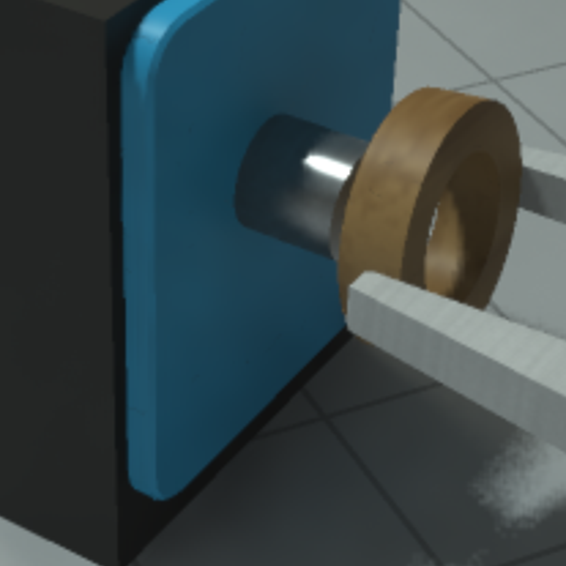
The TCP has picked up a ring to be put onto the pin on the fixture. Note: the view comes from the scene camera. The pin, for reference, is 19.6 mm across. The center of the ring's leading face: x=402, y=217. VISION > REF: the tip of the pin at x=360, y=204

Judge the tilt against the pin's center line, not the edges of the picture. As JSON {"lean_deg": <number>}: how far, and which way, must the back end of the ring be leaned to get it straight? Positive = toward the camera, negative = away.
{"lean_deg": -3}
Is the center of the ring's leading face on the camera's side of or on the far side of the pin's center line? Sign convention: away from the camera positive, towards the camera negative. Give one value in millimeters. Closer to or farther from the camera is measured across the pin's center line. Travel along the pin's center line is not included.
-1.1
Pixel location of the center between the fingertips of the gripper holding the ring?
x=427, y=229
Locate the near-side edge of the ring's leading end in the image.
x=347, y=198
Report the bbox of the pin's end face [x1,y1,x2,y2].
[329, 145, 390, 262]
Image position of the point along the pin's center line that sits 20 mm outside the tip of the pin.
x=473, y=245
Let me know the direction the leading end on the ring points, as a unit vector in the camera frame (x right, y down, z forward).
[-0.83, -0.26, 0.48]
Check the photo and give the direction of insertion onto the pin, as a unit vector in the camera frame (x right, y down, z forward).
[-0.83, -0.35, 0.42]
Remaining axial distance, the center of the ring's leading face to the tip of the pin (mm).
7.9 mm
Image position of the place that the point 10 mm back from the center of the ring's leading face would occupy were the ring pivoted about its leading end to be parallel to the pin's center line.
x=459, y=237
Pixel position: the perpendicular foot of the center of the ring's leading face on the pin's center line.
x=404, y=220
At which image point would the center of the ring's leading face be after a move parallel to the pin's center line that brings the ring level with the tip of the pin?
x=358, y=201
